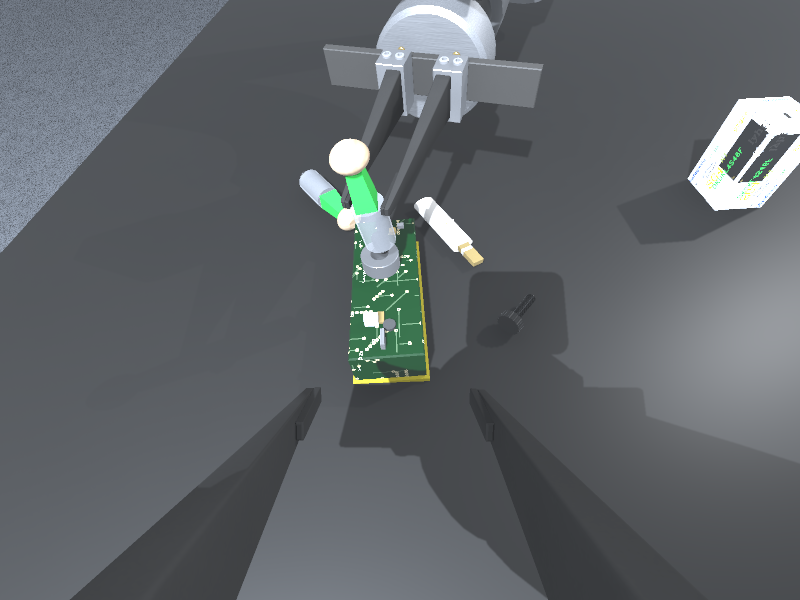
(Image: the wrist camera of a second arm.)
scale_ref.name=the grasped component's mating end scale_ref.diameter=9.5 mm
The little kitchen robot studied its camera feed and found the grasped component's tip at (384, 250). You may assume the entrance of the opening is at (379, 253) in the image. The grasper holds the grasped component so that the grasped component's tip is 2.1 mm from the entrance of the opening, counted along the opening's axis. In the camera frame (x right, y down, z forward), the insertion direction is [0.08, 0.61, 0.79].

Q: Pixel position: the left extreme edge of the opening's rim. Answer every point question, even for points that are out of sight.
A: (370, 254)

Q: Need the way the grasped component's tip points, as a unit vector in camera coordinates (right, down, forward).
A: [0.19, 0.53, 0.82]

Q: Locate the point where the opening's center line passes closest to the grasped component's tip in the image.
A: (378, 250)

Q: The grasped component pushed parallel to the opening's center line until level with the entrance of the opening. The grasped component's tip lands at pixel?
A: (384, 253)

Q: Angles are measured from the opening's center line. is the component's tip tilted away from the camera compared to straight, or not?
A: yes

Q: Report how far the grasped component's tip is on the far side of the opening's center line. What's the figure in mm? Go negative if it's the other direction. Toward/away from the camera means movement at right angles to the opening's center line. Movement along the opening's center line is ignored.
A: -0.5

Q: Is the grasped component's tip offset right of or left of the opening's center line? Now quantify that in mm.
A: 3.1 mm right

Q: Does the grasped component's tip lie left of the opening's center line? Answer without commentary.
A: No

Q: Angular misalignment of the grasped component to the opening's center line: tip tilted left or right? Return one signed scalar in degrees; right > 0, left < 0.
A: 7

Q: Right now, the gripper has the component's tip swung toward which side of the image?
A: Right
